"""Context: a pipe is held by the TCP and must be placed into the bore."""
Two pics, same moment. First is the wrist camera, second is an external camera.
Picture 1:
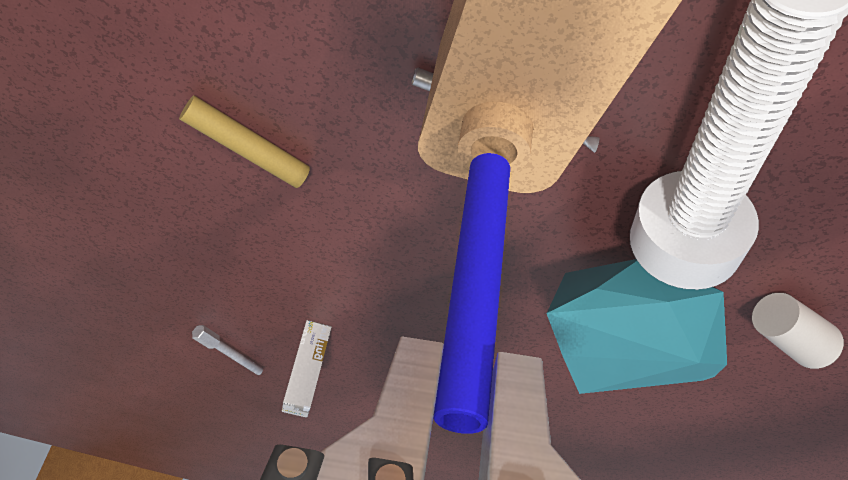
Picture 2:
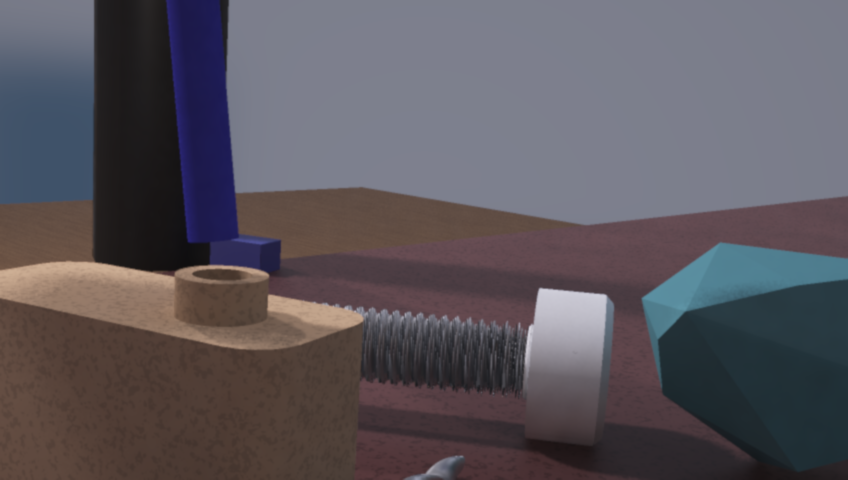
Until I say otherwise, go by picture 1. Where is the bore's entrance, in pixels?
(493, 152)
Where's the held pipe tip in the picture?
(490, 168)
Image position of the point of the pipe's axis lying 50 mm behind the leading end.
(469, 347)
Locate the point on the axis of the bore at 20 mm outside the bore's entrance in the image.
(484, 217)
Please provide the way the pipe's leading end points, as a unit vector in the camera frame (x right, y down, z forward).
[0.15, -0.76, 0.63]
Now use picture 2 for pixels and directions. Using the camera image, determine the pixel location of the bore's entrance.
(222, 274)
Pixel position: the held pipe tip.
(213, 239)
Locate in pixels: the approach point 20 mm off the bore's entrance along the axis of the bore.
(225, 173)
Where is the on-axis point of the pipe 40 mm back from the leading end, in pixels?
(195, 31)
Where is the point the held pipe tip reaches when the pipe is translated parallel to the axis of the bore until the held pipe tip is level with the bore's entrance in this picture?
(212, 273)
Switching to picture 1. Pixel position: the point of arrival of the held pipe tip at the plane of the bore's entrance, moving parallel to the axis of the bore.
(493, 146)
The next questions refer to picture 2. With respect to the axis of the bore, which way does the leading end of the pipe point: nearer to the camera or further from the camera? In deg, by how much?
nearer, 4°
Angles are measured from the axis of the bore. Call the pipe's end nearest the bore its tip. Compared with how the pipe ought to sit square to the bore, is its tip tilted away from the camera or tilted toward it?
Toward it
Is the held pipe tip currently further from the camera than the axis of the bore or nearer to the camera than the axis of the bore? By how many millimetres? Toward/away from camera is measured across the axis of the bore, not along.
further, 0.5 mm
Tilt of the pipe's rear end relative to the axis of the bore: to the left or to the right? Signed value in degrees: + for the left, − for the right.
7
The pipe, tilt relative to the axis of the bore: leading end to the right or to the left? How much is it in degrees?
right, 7°
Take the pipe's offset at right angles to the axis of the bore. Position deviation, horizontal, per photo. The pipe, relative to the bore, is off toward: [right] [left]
Left
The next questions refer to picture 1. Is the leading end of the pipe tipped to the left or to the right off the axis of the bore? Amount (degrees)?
left, 1°
